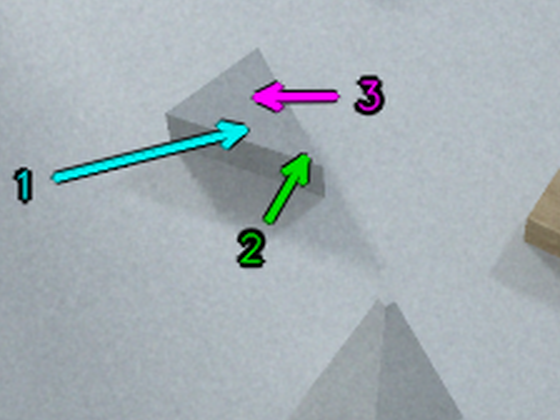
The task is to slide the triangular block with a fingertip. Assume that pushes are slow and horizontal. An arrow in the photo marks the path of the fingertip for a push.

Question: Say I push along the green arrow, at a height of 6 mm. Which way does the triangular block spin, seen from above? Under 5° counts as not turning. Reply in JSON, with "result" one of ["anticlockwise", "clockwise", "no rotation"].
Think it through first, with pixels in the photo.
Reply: The push goes from (268, 219) to (304, 159).
In the photo, it goes mostly up.
The center of mass is at (250, 123). Projected to the push's height, it's at (250, 129).
The push's line passes right of the center of mass.
Pushing up, right of the center of mass, turns it counterclockwise.
Answer: {"result": "anticlockwise"}
